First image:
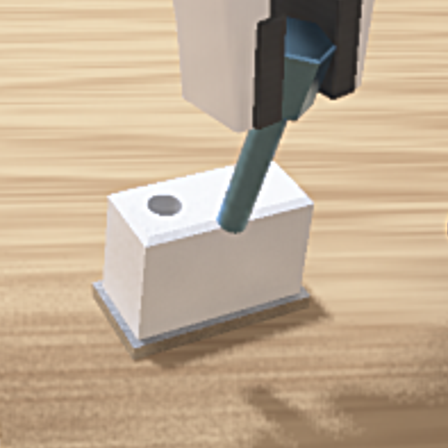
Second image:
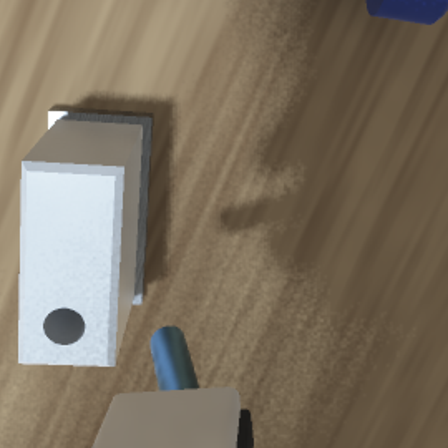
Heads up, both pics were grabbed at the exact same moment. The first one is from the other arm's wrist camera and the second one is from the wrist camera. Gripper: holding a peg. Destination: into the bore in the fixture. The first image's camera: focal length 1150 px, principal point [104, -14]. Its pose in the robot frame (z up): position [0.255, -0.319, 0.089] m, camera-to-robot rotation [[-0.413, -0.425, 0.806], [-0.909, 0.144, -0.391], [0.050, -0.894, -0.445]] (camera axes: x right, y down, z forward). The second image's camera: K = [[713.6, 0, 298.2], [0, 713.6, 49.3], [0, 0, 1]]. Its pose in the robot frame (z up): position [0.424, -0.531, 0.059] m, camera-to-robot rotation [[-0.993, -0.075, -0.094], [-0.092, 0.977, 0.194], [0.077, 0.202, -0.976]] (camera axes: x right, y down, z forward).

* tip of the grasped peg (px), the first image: [231, 221]
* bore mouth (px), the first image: [164, 205]
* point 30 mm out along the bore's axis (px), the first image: [173, 102]
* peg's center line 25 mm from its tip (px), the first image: [260, 145]
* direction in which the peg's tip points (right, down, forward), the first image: [-0.18, 0.78, 0.60]
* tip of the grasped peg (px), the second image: [167, 341]
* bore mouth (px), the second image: [64, 326]
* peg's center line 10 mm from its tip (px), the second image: [174, 370]
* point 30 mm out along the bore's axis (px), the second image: [23, 424]
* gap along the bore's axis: 11 mm
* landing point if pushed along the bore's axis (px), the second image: [172, 312]
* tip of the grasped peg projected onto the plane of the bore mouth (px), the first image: [227, 258]
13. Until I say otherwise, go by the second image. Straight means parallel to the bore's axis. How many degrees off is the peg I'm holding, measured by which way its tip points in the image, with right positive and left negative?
-13°
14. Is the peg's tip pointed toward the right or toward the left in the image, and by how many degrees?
Toward the left, 13°
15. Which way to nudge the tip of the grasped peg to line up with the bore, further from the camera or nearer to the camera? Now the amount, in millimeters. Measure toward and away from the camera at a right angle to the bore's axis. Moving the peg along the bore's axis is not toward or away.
9 mm further
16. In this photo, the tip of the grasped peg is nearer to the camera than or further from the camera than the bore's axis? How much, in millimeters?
9 mm nearer
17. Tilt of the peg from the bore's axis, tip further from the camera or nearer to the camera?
further
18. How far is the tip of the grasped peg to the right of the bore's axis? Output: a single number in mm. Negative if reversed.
+22
